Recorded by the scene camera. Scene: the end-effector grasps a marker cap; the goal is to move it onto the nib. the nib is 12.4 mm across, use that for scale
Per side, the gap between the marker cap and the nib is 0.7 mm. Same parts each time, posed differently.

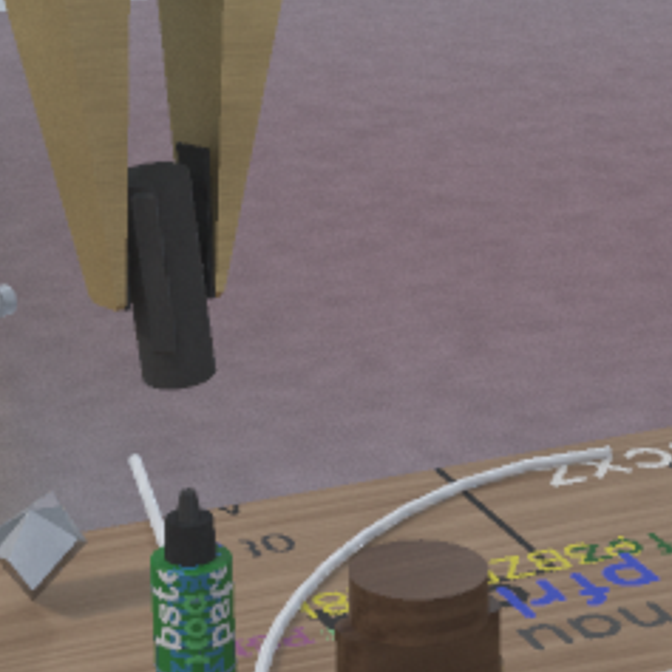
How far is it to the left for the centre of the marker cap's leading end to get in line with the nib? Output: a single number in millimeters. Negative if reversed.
-0.7
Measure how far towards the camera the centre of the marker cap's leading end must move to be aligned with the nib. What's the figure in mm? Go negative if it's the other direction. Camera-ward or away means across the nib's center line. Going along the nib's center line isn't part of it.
-5.5
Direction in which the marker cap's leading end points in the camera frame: [0.09, 0.90, 0.42]

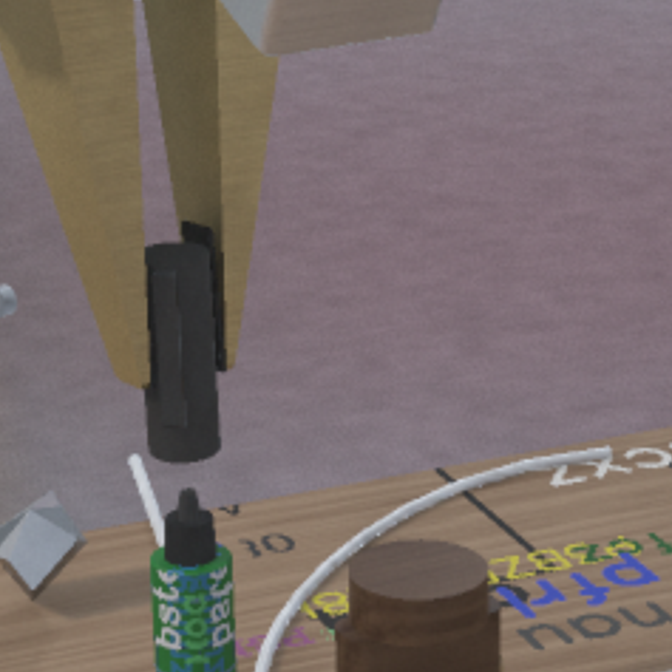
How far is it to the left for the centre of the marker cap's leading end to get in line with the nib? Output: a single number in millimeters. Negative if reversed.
-0.3
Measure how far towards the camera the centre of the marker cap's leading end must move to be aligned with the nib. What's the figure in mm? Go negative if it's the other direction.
0.5
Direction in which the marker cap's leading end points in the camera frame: [0.03, 0.92, 0.40]

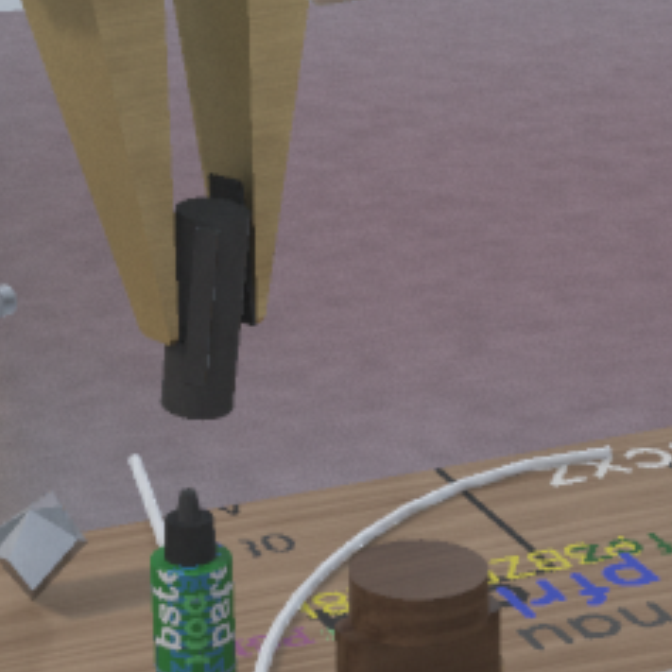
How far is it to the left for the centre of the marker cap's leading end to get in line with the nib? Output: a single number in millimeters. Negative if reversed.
2.9
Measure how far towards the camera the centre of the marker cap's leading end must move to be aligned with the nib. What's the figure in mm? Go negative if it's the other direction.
1.6
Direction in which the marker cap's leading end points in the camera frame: [-0.11, 0.90, 0.42]

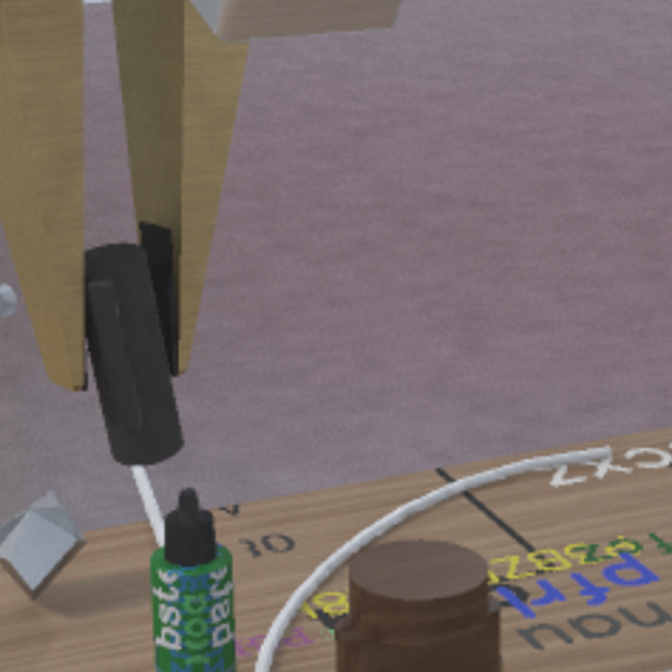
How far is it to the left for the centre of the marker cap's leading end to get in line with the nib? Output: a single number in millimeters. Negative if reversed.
-8.5
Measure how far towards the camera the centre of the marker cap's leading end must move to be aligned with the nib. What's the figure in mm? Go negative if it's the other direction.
-5.4
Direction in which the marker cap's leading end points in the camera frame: [0.14, 0.87, 0.46]

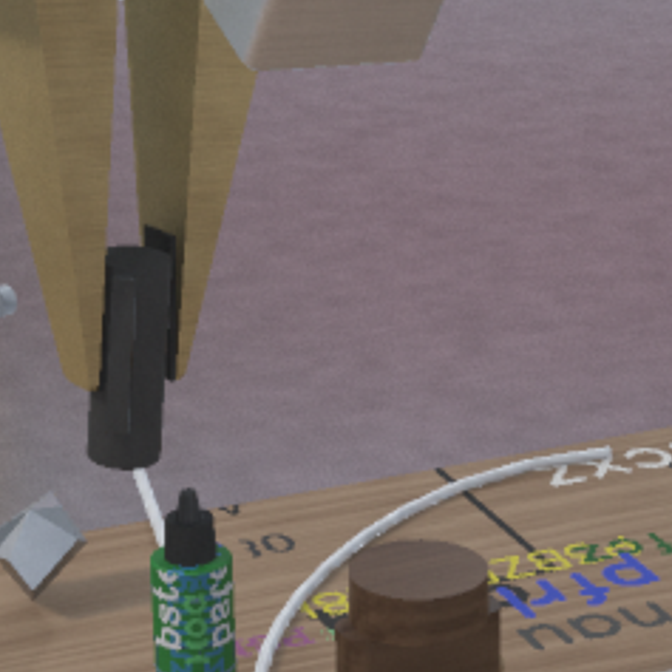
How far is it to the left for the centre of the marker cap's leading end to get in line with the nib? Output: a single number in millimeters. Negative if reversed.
-14.1
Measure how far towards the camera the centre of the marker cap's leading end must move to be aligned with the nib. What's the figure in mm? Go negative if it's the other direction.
-5.9
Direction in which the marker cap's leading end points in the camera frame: [-0.09, 0.92, 0.39]

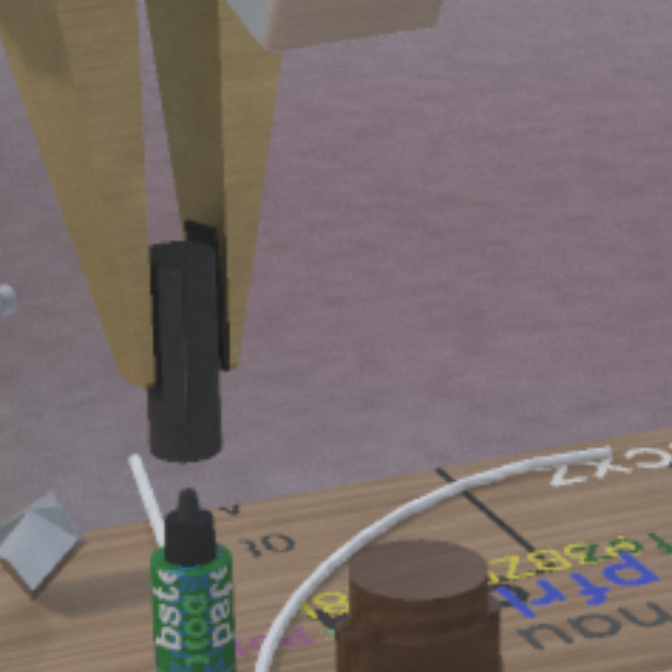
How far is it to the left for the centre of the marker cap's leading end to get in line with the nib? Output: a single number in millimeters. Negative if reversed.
0.0
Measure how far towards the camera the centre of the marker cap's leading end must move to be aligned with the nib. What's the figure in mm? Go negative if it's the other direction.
0.0
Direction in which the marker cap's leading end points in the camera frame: [0.01, 0.92, 0.39]

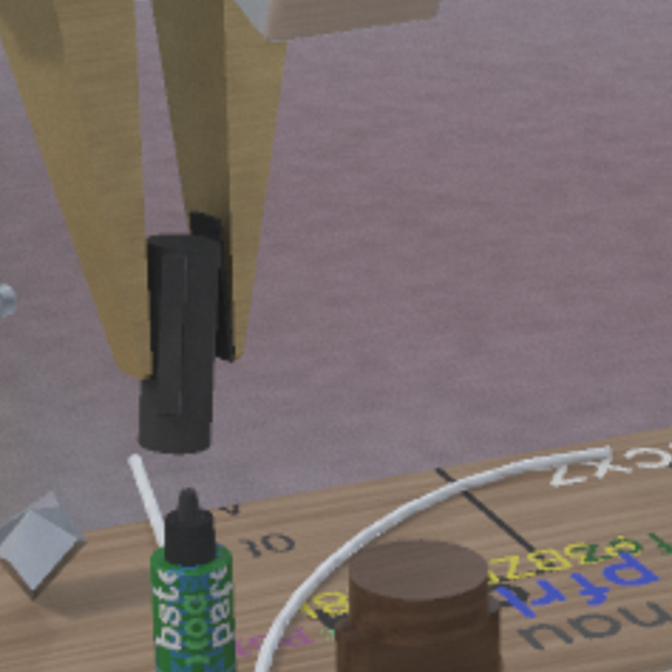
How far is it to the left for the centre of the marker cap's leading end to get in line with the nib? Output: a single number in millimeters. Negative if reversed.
-2.6
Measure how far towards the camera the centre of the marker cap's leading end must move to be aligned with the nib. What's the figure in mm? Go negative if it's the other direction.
-0.5
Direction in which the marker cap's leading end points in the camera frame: [-0.07, 0.96, 0.29]
